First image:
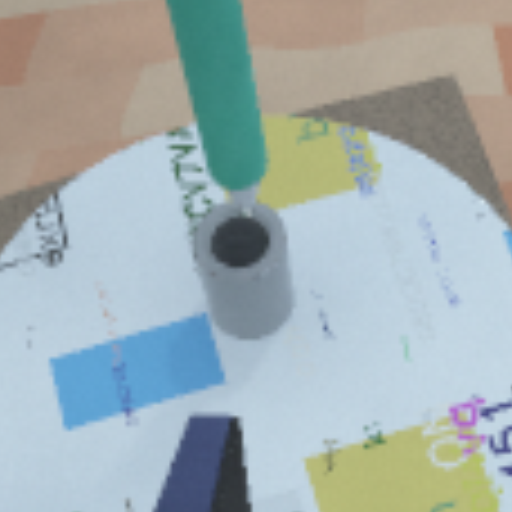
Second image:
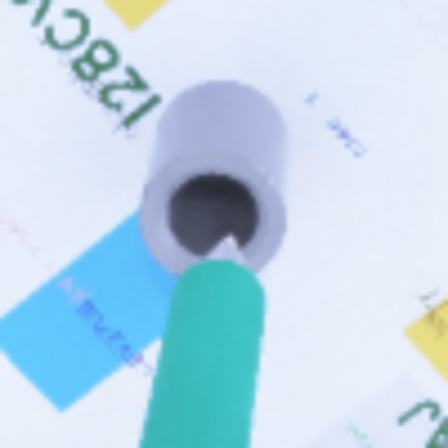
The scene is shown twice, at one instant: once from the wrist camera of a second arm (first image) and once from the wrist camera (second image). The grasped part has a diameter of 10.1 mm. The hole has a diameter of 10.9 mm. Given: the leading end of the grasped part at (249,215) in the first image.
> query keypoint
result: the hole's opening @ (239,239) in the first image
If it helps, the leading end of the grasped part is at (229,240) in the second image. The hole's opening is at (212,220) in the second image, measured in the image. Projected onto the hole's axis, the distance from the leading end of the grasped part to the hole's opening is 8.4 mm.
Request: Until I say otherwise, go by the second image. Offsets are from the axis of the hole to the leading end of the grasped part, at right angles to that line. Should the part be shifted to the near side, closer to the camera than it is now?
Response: No
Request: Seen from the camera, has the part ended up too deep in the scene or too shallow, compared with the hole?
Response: Too shallow
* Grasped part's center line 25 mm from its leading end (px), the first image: (232,136)
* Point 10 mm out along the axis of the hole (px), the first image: (233,211)
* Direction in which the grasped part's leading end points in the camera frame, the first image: [-0.03, 0.31, 0.95]
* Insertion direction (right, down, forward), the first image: [-0.05, 0.30, 0.95]
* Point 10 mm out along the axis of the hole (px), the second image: (208,254)
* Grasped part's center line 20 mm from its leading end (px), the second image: (216,316)
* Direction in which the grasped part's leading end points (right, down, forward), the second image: [0.05, -0.39, 0.92]
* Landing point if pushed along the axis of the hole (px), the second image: (232,211)
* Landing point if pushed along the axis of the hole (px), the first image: (253,238)
